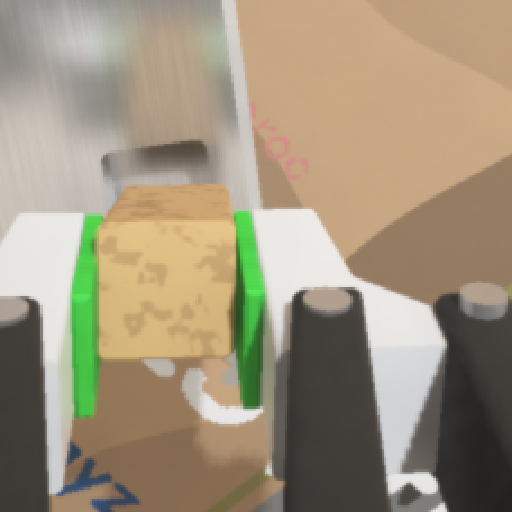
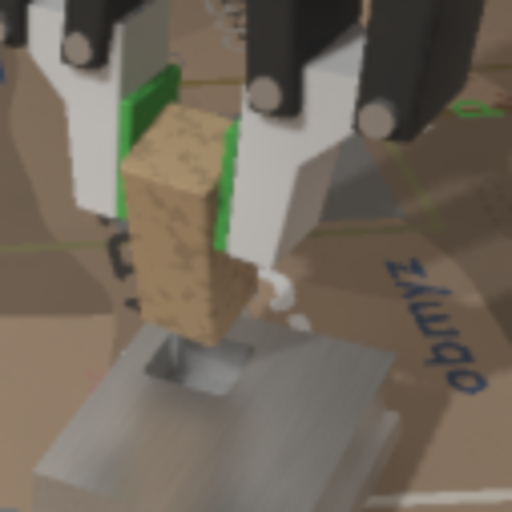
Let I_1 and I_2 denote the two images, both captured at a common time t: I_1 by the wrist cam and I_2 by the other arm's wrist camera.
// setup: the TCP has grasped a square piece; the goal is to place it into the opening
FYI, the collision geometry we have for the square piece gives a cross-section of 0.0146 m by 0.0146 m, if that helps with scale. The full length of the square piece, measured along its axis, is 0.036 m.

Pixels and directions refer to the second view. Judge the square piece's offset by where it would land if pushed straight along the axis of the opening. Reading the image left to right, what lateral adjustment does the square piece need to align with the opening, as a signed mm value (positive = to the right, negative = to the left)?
+1 mm

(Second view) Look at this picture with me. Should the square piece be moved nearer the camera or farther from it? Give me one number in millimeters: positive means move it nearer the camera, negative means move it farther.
+3 mm

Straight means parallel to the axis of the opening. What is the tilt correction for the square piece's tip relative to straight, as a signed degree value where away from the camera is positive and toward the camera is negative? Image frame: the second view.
-17°

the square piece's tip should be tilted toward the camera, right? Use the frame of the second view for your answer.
yes

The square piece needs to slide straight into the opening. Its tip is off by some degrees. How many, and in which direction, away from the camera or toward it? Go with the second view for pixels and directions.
17 degrees, away from the camera.

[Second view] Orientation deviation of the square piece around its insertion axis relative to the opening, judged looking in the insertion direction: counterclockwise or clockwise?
clockwise

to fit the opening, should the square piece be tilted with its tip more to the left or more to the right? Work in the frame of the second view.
left

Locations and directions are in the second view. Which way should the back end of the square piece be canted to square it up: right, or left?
It should be canted right.
